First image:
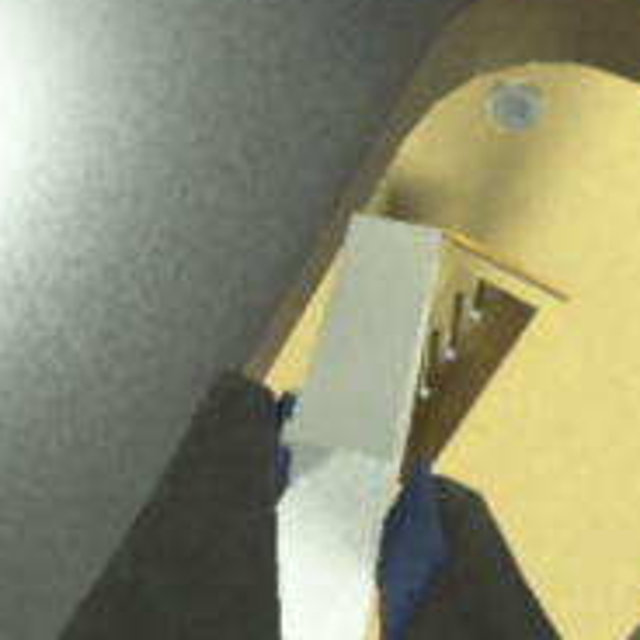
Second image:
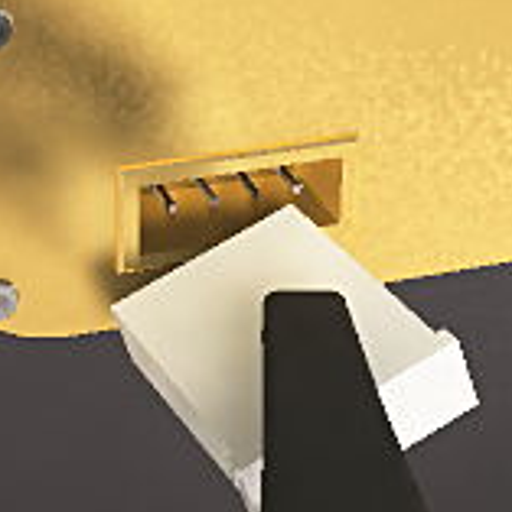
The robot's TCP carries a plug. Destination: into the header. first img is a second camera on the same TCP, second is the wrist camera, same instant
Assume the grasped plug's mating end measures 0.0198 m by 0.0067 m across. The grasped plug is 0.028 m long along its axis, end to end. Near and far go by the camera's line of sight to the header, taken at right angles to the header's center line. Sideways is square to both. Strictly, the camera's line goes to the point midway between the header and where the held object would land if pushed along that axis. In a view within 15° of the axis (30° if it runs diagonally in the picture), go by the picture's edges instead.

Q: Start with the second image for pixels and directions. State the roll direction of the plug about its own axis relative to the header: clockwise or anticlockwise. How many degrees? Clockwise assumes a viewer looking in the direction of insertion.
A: 20° anticlockwise
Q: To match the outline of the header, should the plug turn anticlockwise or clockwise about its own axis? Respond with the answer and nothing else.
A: clockwise
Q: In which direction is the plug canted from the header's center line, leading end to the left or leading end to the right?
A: left
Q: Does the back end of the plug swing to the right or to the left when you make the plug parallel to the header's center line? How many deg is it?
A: 6° left
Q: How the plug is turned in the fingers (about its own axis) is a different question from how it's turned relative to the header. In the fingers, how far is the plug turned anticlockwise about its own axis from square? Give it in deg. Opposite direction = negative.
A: +20
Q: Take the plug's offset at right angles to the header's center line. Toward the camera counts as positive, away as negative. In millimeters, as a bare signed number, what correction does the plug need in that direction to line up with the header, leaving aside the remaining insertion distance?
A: 3.5
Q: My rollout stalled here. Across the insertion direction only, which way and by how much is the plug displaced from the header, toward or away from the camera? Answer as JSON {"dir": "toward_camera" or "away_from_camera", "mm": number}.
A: {"dir": "away_from_camera", "mm": 3.5}
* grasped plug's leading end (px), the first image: (382, 325)
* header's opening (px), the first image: (435, 383)
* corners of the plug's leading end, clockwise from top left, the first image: (353, 210), (443, 227), (408, 430), (326, 415)
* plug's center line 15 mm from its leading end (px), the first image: (350, 447)
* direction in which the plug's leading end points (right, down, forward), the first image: [0.17, -0.64, 0.75]
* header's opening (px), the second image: (241, 206)
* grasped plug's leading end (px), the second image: (211, 280)
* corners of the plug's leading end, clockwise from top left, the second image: (108, 305), (289, 202), (309, 256), (131, 359)
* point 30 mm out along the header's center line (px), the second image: (373, 377)
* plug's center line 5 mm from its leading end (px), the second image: (235, 305)
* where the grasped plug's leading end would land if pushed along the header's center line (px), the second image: (204, 270)
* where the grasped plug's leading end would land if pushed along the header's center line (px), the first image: (384, 313)
